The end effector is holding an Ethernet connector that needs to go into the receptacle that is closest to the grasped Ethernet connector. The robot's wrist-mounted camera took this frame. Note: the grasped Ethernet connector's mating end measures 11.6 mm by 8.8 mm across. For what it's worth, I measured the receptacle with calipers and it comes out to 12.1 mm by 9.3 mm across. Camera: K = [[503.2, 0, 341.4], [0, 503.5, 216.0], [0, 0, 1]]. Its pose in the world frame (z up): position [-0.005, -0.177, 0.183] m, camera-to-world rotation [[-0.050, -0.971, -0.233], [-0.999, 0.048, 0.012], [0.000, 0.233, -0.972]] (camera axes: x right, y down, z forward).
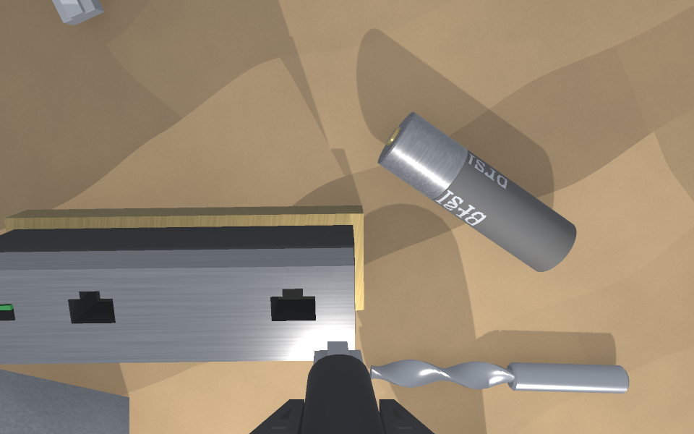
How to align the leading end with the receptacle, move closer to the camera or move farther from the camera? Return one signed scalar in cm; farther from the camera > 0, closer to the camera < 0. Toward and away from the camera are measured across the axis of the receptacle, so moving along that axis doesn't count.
-0.8

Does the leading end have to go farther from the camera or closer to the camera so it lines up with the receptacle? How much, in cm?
Closer, 0.8 cm

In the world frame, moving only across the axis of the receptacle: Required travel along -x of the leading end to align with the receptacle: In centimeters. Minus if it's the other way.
-1.0

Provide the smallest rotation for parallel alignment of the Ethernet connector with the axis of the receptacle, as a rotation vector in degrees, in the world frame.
[-2, -12, 0]

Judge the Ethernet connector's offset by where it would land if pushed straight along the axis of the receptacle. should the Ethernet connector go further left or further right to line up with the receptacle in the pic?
further left

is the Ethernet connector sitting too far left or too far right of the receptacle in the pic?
too far right

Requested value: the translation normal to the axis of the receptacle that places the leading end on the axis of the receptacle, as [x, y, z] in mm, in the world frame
[9.8, 11.6, 0.0]

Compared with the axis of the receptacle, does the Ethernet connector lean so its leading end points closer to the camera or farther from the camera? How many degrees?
Farther, 12 deg
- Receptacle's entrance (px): (293, 308)
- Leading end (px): (337, 362)
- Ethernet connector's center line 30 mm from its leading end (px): (340, 412)
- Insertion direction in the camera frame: [0.00, -0.23, 0.97]
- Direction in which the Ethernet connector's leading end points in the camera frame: [-0.03, -0.03, 1.00]
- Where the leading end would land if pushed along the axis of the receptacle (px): (337, 339)
